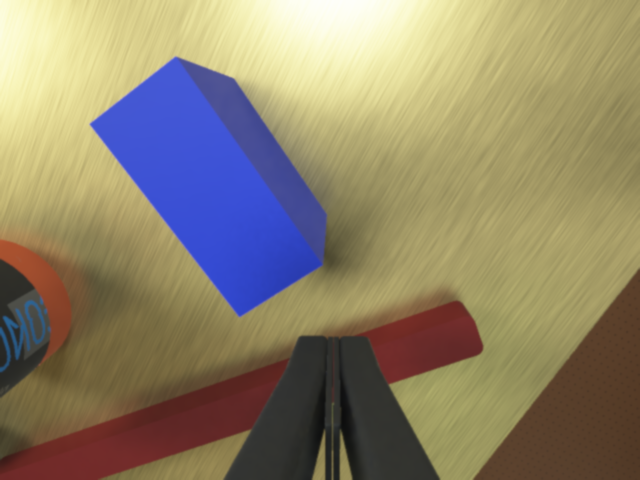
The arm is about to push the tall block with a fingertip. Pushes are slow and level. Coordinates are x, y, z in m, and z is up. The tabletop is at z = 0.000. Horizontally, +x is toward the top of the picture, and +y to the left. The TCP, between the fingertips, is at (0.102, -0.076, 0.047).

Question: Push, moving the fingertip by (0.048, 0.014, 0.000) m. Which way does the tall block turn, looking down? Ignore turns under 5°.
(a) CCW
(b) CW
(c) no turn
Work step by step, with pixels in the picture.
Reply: The push goes from (333, 364) to (288, 218).
In the picture, it goes mostly up.
The center of mass is at (236, 180). Projected to the push's height, it's at (224, 187).
The push's line passes right of the center of mass.
Pushing up, right of the center of mass, turns it counterclockwise.
Answer: a
